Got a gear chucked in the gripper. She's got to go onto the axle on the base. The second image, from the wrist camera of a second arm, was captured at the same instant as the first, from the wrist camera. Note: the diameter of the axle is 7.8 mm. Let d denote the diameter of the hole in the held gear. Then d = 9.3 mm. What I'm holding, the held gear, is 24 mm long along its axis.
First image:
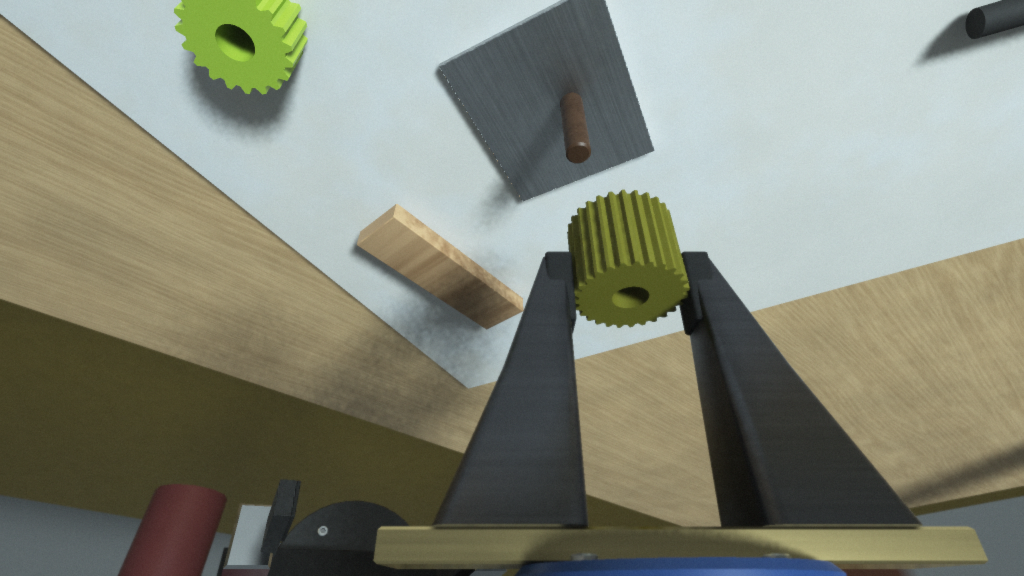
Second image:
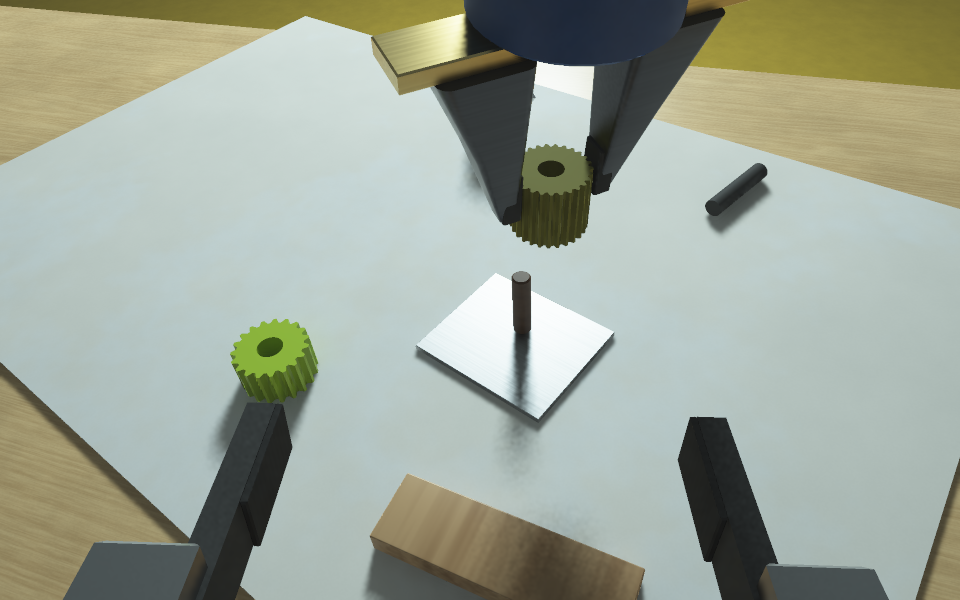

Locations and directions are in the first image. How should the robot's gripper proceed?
Tilt the gear's rear end 3° nearer to the camera, pivoting on its leading end. Move the gear 7.7 mm to the left and 7.2 mm nearer to the camera. Then slide it straight on.
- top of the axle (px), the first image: [578, 154]
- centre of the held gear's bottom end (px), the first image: [618, 227]
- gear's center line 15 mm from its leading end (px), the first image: [625, 269]
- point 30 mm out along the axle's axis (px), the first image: [588, 220]
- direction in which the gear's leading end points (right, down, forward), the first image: [0.00, -0.80, 0.59]
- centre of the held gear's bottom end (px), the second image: [548, 221]
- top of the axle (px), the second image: [521, 276]
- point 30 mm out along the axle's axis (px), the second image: [519, 216]
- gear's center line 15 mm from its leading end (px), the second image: [550, 189]
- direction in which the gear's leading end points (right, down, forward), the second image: [0.04, 0.67, 0.74]
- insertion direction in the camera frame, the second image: [0.06, 0.71, 0.71]
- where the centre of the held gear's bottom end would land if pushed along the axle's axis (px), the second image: [547, 276]
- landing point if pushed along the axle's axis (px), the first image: [606, 167]
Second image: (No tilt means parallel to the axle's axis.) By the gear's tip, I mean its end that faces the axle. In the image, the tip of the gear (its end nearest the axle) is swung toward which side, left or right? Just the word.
left
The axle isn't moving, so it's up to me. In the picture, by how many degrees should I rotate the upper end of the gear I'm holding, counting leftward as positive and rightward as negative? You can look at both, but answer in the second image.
2°
